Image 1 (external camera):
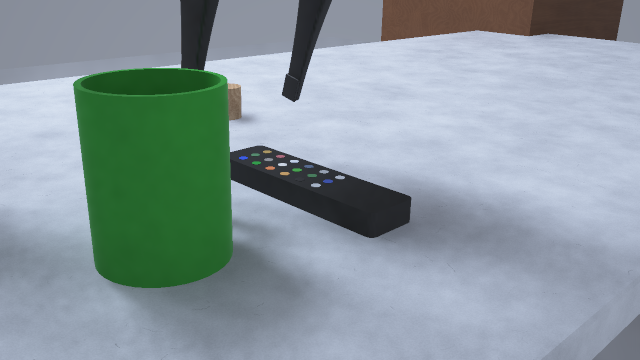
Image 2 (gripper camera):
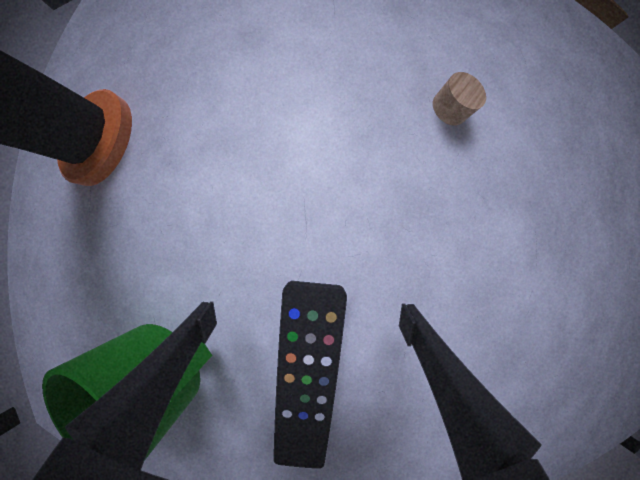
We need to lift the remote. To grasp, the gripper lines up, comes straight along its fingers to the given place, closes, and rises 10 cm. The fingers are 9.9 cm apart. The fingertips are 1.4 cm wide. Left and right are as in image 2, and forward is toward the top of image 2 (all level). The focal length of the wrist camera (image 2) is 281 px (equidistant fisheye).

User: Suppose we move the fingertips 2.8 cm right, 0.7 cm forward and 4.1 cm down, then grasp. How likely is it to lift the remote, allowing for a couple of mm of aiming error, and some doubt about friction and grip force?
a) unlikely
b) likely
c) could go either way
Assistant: c

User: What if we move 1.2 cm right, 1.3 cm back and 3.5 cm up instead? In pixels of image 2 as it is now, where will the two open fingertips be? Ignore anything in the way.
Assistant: (214, 362) and (444, 361)

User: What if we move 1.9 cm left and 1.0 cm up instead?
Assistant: (176, 314) and (367, 321)

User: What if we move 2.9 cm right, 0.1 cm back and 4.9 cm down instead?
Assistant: (280, 298) and (419, 296)

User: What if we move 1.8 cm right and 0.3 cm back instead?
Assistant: (246, 319) and (430, 318)

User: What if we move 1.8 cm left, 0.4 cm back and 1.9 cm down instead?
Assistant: (200, 308) and (361, 313)

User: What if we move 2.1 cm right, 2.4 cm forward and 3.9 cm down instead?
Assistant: (264, 262) and (413, 262)

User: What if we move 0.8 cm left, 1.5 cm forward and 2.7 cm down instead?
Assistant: (218, 278) and (376, 280)
